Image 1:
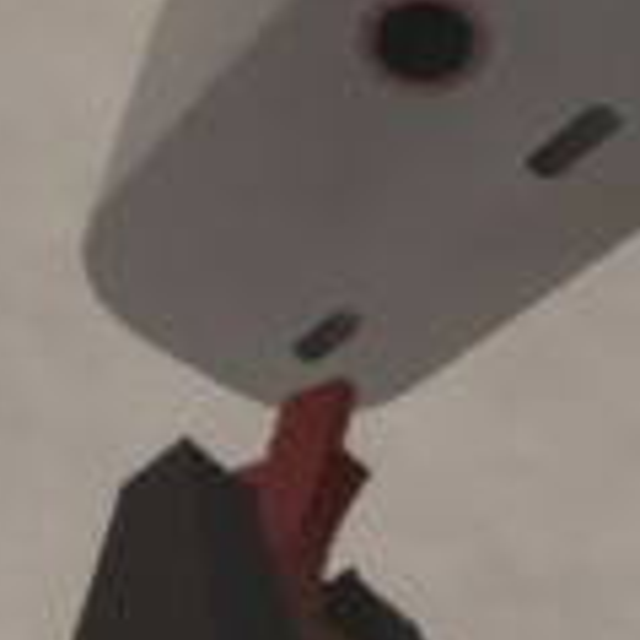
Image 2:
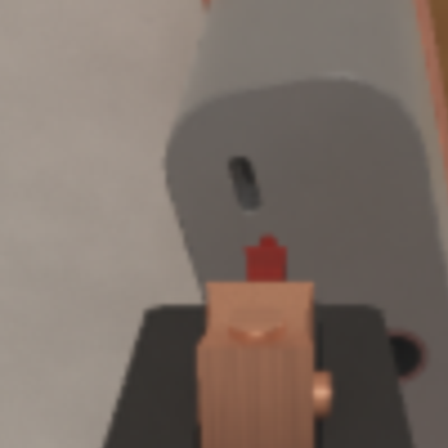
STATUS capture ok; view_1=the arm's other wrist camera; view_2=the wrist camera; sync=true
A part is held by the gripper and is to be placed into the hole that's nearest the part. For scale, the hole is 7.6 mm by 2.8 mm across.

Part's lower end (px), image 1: [320, 394]
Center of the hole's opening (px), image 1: [327, 338]
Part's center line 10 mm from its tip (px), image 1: [288, 501]
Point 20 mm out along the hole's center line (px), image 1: [289, 537]
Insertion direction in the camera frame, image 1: [0.22, -0.78, 0.59]
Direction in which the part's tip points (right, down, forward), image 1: [0.31, -0.78, 0.55]
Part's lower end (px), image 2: [268, 261]
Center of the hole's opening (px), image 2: [244, 185]
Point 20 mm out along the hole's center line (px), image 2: [229, 272]
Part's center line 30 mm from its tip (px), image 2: [259, 401]
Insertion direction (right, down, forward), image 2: [0.04, -0.56, 0.83]
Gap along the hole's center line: 1.0 cm
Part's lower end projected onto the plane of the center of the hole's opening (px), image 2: [274, 217]
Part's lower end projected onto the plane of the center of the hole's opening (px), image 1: [339, 293]
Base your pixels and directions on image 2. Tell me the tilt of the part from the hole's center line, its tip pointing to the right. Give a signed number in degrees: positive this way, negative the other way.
-1
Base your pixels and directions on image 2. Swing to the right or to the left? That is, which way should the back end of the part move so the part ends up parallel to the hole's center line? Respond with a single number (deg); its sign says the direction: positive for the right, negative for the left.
-1
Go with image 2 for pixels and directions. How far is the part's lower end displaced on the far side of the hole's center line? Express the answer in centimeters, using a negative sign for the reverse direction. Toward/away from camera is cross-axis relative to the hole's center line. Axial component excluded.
0.4
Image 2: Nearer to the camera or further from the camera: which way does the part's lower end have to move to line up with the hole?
Nearer
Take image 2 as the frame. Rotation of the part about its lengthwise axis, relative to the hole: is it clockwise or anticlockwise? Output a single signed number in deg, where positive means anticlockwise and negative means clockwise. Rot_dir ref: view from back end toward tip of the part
-12
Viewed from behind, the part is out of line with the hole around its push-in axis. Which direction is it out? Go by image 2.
Clockwise
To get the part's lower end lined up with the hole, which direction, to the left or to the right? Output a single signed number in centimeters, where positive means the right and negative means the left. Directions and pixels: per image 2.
-0.4
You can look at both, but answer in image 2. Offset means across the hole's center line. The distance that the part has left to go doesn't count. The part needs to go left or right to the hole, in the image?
Left
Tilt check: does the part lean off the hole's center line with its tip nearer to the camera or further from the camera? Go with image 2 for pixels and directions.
Further
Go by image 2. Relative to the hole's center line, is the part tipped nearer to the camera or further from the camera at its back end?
Nearer
